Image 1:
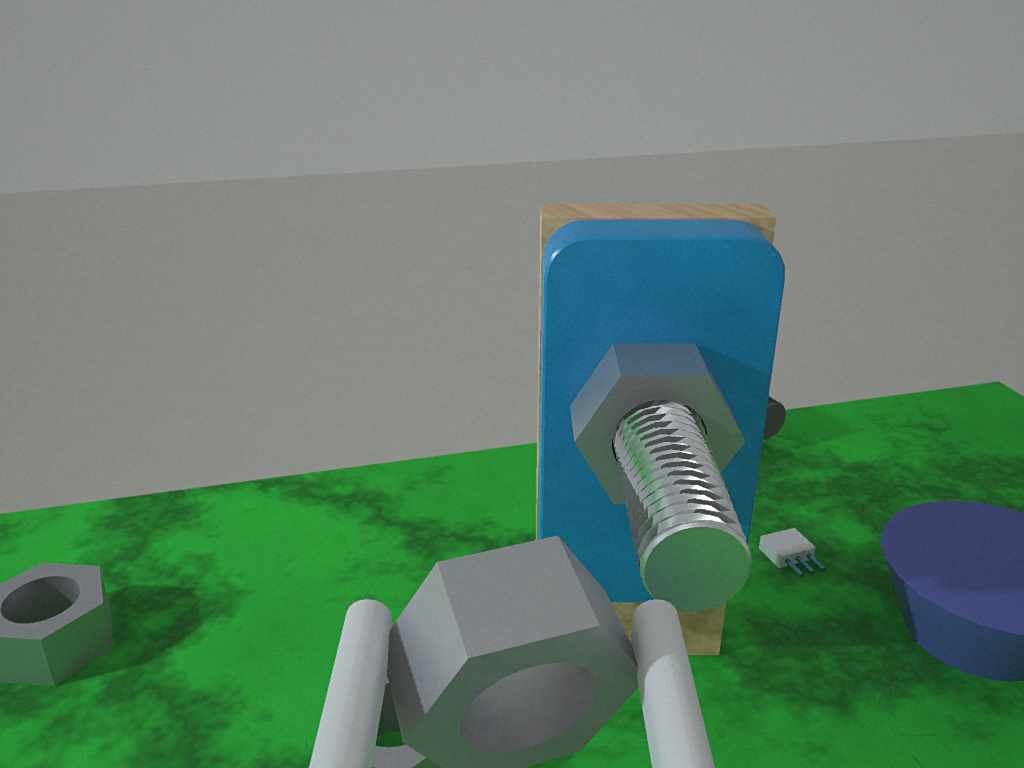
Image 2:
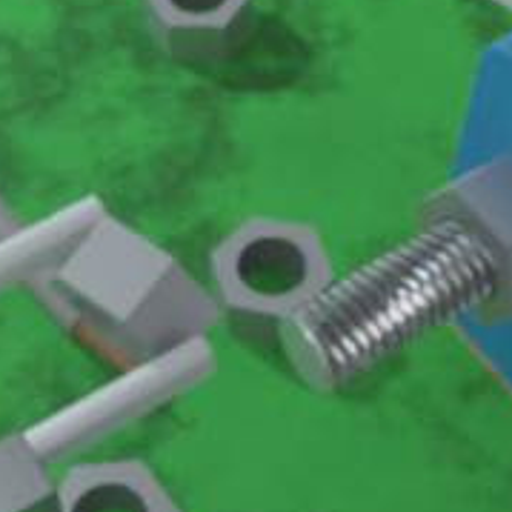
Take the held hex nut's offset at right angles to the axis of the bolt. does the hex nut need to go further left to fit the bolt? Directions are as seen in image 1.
no

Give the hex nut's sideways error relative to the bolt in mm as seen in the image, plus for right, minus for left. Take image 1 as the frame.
-41 mm

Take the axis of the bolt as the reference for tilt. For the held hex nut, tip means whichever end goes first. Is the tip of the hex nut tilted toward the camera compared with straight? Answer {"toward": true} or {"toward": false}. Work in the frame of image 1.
{"toward": true}

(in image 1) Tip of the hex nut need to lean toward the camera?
No

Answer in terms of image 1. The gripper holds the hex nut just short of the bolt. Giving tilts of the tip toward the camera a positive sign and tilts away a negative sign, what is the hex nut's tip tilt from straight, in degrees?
+15°

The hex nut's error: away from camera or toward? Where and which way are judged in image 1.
Toward the camera.

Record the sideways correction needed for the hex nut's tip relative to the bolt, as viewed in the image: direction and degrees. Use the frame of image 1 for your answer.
Right, 16°

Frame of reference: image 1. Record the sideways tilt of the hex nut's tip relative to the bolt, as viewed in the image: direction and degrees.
Left, 16°
